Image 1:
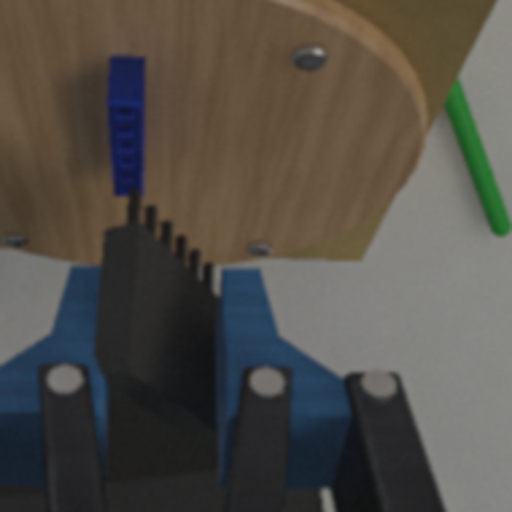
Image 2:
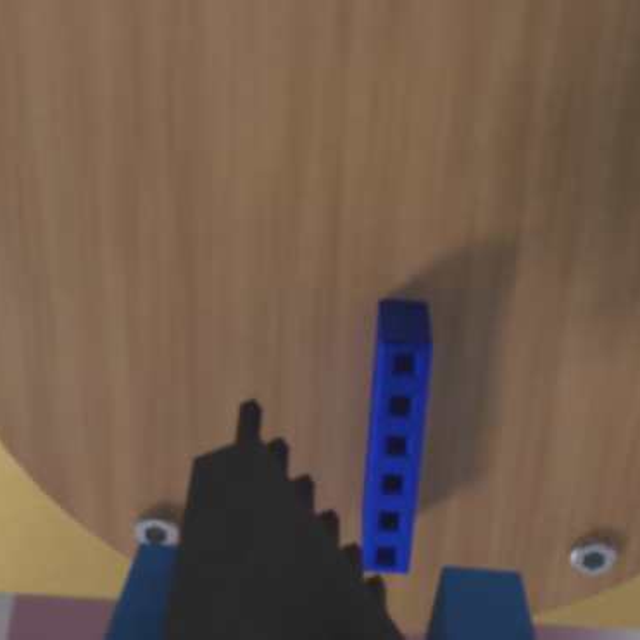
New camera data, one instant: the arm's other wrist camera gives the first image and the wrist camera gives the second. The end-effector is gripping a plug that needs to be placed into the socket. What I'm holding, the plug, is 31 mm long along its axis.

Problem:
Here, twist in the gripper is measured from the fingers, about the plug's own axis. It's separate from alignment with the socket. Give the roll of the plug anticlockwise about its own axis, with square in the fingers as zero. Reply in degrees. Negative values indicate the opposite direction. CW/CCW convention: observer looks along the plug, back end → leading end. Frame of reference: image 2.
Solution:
+30
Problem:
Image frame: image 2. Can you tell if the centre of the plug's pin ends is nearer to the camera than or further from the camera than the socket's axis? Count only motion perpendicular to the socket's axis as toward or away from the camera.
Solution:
nearer
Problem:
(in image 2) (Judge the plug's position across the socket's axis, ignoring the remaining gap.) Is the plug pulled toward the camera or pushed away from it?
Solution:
pulled
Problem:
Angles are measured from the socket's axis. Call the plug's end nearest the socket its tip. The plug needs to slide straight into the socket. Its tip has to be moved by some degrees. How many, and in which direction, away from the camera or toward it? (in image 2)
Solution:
6 degrees, away from the camera.
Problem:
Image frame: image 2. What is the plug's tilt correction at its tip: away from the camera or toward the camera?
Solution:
The tip needs 6° away from the camera.
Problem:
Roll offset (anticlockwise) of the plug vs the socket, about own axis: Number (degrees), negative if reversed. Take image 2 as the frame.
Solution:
+30
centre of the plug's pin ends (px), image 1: (174, 230)
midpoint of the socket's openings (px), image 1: (126, 155)
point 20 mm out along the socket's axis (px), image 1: (120, 268)
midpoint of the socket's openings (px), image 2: (395, 465)
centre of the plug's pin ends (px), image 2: (316, 498)
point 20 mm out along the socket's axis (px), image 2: (403, 615)
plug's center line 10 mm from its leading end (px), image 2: (314, 587)
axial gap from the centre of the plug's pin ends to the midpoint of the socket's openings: 11 mm
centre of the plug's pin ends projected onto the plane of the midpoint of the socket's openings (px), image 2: (320, 426)
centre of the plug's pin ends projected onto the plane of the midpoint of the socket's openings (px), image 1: (176, 170)
